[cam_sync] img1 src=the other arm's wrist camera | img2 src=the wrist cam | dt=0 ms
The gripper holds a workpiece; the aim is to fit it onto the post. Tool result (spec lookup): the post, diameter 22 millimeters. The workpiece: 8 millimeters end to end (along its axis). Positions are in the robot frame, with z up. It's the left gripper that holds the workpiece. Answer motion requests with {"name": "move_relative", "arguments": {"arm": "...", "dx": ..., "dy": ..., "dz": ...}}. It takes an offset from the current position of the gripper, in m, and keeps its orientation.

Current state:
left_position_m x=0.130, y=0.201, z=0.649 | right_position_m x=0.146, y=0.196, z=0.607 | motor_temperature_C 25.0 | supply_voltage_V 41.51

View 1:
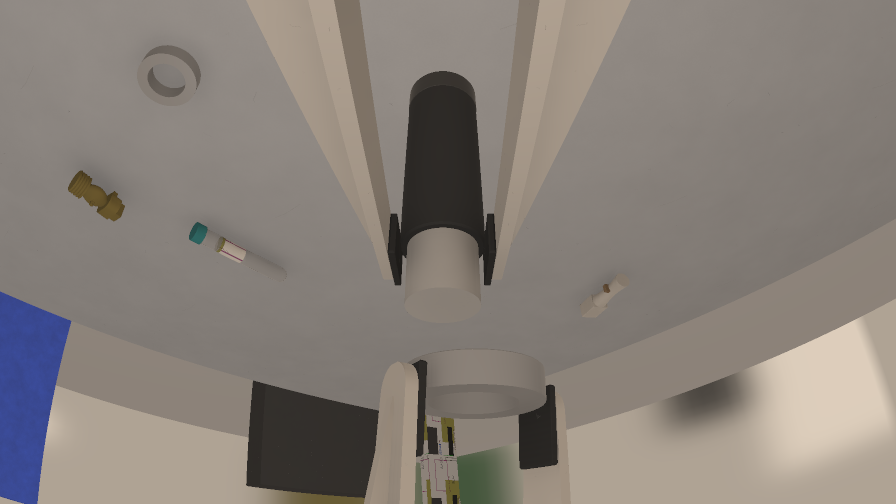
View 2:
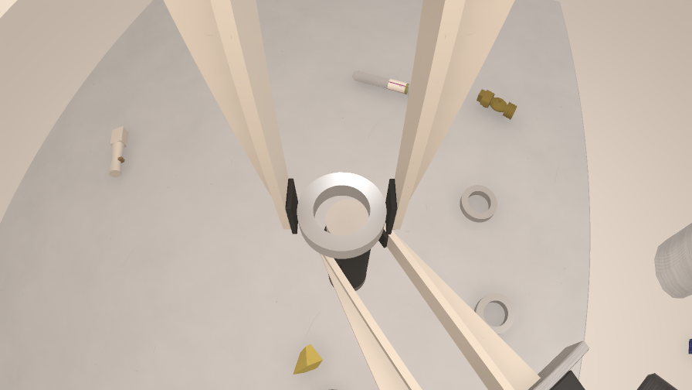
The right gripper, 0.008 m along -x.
{"name": "move_relative", "arguments": {"arm": "right", "dx": -0.008, "dy": 0.000, "dz": 0.000}}
